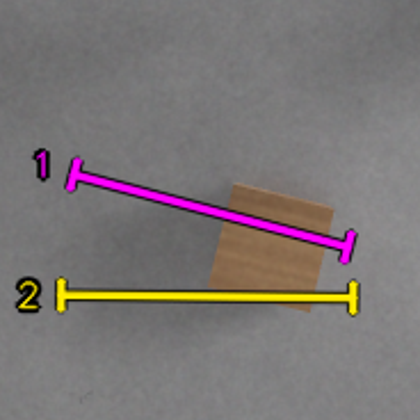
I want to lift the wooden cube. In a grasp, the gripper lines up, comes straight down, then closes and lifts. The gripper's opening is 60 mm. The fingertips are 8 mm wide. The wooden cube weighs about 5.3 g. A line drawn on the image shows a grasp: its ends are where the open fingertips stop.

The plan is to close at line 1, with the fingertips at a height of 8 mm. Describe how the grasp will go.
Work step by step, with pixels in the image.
Open fingertips: [73, 174] and [347, 247]
Way in: clear.
The fingers overlap it by 12 mm from their tips.
Width at the pads: 19 mm
Once gripped, the pads press on it head-on.
Weight: about 5.3 g
Center of mass: [272, 243], 3 mm horizontally from the middle of where it's gripped
The pads can hold that.
Answer: It's held firmly, and lifts cleanly.
